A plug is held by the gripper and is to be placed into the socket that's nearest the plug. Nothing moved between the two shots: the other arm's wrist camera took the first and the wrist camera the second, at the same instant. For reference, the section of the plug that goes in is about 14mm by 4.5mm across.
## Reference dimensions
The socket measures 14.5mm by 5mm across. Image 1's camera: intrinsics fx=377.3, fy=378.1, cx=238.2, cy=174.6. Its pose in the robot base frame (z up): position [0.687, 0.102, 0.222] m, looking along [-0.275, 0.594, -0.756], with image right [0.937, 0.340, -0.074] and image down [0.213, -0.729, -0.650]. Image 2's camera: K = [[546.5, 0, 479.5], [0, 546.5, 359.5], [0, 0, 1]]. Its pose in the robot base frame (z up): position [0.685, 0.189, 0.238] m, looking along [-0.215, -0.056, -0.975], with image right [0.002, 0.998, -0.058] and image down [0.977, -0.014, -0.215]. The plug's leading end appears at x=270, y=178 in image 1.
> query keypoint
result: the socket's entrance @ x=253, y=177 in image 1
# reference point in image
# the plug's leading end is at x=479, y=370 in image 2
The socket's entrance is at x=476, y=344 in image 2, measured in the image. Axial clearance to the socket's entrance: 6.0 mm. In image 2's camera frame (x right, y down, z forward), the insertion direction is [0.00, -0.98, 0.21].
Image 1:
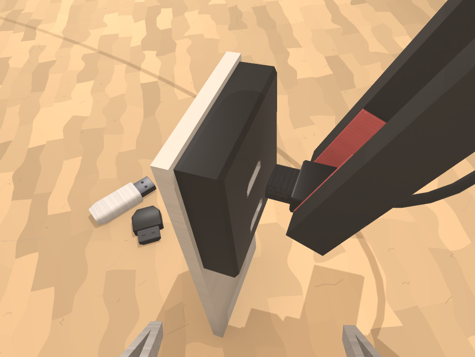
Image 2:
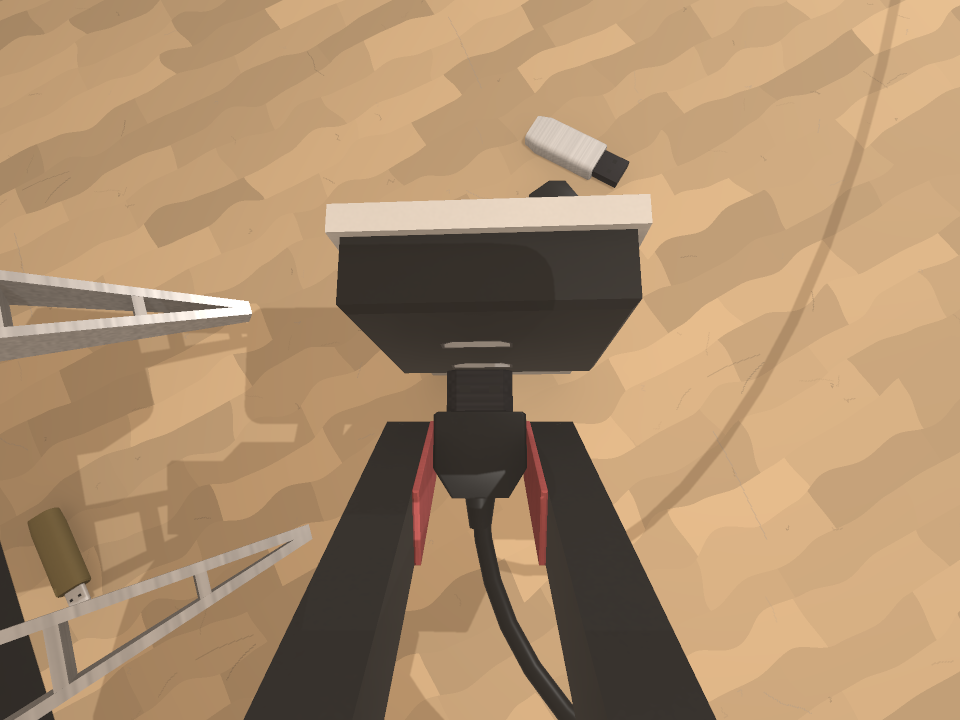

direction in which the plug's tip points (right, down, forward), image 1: [-0.94, -0.24, 0.25]
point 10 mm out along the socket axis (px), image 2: x=476, y=389
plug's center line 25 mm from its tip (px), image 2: x=480, y=490
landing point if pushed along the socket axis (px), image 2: x=479, y=343
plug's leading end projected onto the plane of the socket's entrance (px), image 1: x=254, y=174

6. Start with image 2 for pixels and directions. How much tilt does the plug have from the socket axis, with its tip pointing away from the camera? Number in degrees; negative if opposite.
-2.1

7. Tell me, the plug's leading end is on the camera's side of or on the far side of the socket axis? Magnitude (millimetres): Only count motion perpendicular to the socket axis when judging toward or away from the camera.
camera's side, 0.5 mm

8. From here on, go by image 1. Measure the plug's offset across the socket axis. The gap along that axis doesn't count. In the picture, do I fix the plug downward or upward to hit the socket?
Fix it downward in the picture.

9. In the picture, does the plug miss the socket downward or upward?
It misses upward in the picture.
